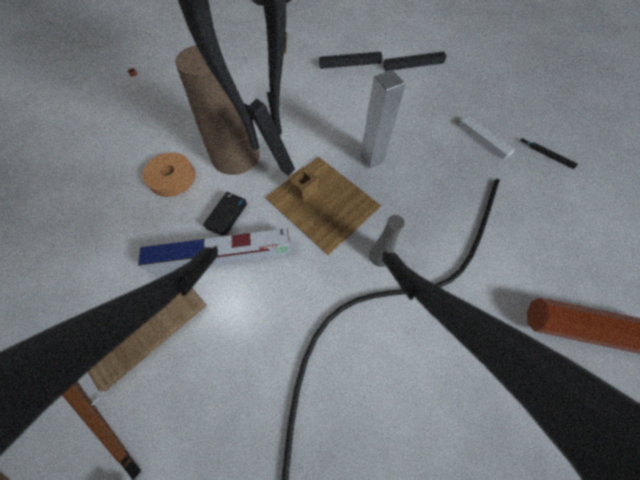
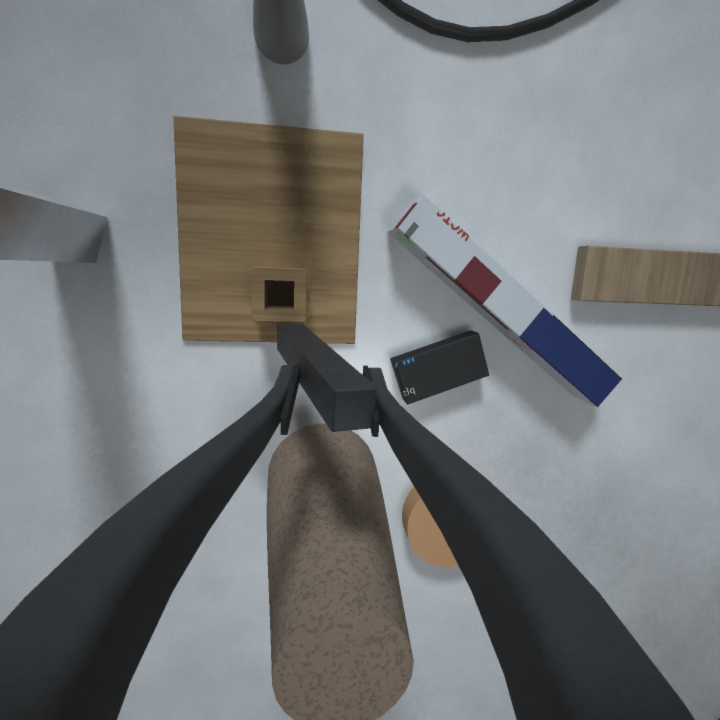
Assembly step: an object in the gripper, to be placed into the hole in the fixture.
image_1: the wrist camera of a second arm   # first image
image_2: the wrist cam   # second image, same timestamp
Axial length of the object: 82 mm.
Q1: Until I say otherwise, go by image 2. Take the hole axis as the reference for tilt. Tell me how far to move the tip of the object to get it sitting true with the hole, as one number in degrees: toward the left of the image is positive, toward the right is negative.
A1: -11°
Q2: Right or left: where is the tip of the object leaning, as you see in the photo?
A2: left
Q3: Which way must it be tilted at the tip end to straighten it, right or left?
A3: right
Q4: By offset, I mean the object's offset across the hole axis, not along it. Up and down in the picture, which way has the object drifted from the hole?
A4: Down
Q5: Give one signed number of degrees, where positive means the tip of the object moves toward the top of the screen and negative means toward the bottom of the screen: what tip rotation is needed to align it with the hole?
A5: -3
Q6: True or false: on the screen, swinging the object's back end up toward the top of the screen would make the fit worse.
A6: False
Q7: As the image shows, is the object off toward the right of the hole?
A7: Yes
